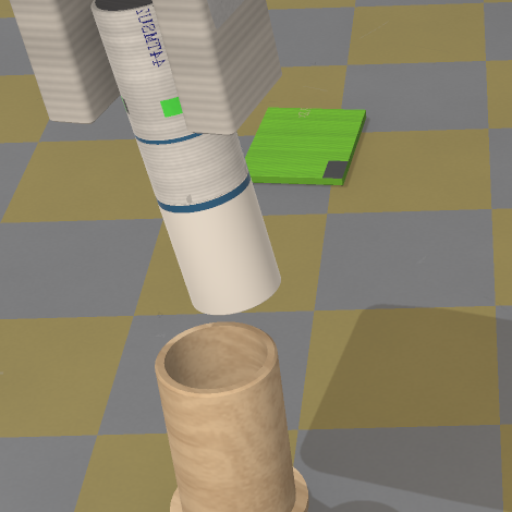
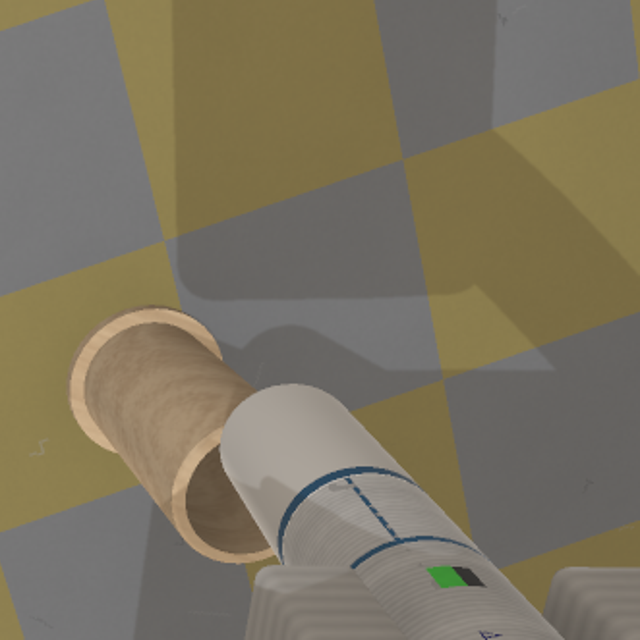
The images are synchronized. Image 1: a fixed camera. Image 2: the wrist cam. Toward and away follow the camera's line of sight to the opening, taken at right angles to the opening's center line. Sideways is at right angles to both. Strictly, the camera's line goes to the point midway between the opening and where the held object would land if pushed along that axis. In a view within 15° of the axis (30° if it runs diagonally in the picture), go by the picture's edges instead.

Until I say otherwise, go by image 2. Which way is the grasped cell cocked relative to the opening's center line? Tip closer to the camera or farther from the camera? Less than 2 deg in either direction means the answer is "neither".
farther
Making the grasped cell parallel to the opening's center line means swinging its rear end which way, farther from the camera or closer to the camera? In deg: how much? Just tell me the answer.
farther, 7.5 deg
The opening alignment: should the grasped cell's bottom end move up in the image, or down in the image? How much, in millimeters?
down, 6.7 mm
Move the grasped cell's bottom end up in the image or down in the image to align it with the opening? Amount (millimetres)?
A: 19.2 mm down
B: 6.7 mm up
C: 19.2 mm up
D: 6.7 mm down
D
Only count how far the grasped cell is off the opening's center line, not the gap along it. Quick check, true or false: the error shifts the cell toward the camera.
True
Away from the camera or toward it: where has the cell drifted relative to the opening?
Toward it
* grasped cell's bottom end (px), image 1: (237, 291)
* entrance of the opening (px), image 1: (216, 356)
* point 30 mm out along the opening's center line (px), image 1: (188, 189)
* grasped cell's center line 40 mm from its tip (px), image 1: (161, 56)
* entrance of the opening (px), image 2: (251, 493)
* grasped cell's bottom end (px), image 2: (286, 443)
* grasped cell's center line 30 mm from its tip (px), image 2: (419, 617)
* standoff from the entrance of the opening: 5.9 mm
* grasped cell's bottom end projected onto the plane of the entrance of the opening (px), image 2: (259, 419)
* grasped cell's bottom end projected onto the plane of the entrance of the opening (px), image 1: (241, 321)
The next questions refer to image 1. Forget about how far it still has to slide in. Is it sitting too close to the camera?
No
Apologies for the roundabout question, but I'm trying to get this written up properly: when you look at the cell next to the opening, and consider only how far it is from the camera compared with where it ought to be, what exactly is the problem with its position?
It's too far from the camera
